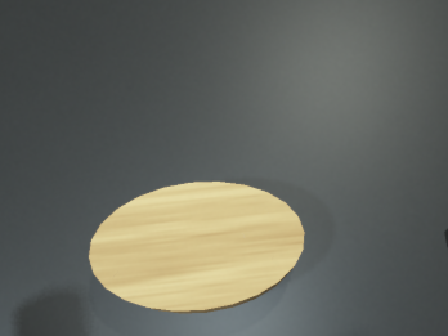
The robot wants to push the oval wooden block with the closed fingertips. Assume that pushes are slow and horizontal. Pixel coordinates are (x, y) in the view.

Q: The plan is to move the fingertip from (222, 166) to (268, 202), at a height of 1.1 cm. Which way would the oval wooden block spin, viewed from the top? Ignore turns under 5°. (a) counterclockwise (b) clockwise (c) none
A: b
